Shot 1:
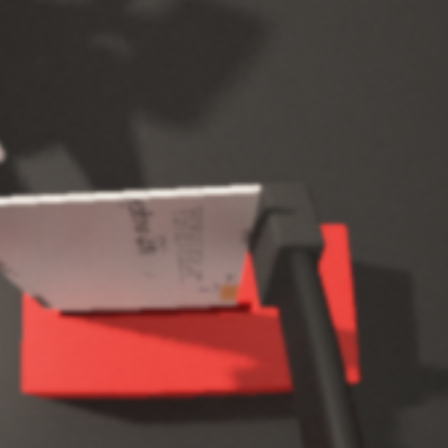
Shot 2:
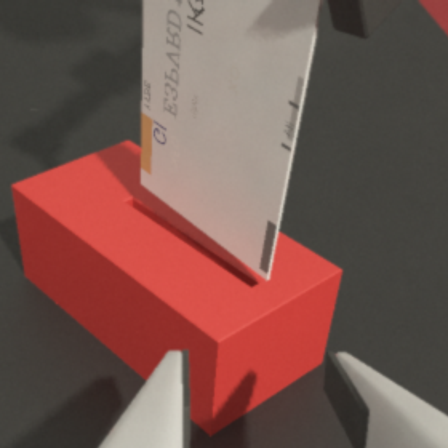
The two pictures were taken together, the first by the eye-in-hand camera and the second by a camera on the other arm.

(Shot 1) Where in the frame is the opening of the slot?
(157, 309)
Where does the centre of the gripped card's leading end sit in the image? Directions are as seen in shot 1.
(138, 306)
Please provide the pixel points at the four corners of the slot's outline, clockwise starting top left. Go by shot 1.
(60, 305), (253, 301), (254, 311), (60, 316)
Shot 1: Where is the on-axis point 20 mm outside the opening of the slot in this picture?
(159, 296)
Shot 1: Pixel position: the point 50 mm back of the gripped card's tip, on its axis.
(117, 258)
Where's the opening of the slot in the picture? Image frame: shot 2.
(187, 238)
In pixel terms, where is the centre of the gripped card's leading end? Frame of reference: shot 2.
(201, 229)
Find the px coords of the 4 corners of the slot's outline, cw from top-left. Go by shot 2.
(124, 200), (132, 197), (259, 281), (251, 286)
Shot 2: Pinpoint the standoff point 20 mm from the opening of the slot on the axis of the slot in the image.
(190, 177)
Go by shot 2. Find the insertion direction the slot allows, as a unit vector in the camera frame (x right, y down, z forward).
[-0.01, 0.70, 0.71]
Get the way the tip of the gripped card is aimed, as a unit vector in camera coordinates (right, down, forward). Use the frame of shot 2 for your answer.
[-0.04, 0.64, 0.77]
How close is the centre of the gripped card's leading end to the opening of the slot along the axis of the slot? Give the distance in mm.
6.0 mm
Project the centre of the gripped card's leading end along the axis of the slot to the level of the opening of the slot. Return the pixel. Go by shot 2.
(200, 246)
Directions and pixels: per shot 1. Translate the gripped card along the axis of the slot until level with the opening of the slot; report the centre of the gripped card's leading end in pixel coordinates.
(138, 310)
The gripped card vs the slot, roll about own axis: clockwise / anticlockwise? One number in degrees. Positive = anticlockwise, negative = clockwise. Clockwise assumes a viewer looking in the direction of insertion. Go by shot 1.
-0.3
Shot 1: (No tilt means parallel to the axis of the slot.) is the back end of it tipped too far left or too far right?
left
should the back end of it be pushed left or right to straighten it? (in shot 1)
right
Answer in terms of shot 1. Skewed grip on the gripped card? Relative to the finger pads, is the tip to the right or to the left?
Right
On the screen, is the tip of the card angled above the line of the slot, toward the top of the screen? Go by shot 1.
No
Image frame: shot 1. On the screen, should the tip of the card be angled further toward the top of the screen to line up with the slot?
Yes
